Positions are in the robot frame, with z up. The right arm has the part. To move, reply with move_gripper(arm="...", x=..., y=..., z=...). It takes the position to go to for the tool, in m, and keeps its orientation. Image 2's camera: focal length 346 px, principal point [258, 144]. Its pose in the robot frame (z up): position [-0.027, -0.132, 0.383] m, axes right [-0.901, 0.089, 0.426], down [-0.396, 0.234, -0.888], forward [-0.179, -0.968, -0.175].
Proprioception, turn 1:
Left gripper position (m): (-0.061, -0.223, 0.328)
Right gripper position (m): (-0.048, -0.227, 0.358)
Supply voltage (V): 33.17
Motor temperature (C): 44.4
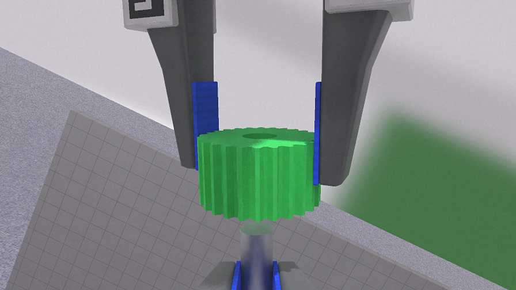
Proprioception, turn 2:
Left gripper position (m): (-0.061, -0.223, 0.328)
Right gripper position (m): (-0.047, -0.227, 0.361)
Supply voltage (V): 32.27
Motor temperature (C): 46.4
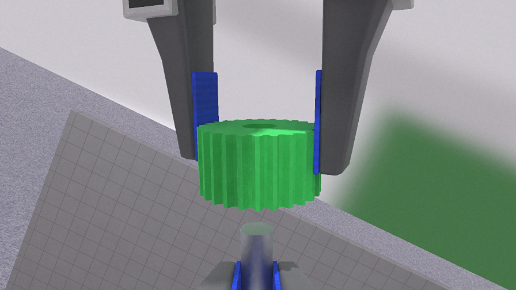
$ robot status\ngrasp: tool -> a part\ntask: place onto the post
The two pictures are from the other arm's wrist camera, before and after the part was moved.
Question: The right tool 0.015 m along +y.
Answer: move_gripper(arm="right", x=-0.047, y=-0.212, z=0.361)

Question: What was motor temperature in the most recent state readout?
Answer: 46.4 C
